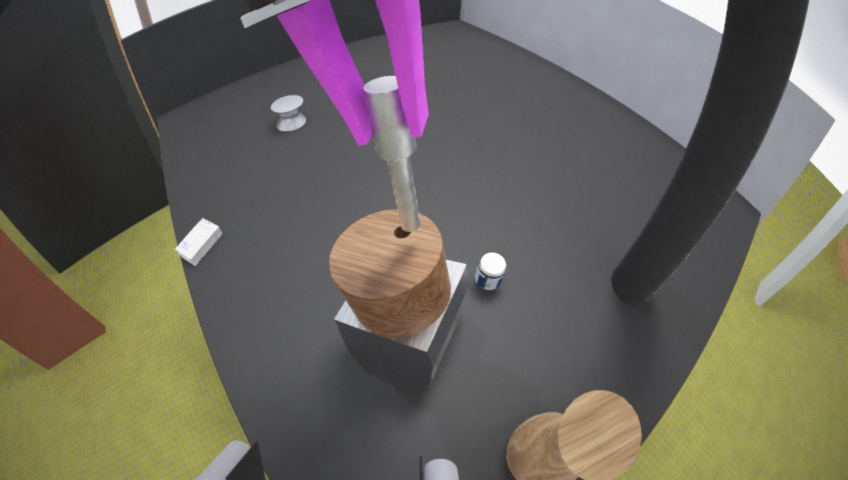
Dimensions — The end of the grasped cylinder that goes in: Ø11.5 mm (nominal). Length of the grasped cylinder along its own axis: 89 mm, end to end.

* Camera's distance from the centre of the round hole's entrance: 23.2 cm
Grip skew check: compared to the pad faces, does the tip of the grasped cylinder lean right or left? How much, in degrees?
Left, 7.8 degrees
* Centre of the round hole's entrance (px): (402, 231)
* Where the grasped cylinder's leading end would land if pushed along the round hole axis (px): (415, 242)
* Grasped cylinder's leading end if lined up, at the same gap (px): (397, 215)
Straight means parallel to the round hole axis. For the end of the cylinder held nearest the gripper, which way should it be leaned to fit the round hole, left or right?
left
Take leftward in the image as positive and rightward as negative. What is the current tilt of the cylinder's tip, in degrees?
3.6°
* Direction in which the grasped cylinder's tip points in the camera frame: [0.11, 0.67, 0.74]
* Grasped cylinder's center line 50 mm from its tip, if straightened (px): (391, 156)
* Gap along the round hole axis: 0.0148 m
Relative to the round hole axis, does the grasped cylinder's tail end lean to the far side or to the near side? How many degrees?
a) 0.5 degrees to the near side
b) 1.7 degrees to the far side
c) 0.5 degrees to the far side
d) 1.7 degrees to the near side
d
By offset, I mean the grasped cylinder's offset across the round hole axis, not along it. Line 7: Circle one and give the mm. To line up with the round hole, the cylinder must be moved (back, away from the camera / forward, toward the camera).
Back, away from the camera, 12.9 mm
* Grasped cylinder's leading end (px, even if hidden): (411, 226)
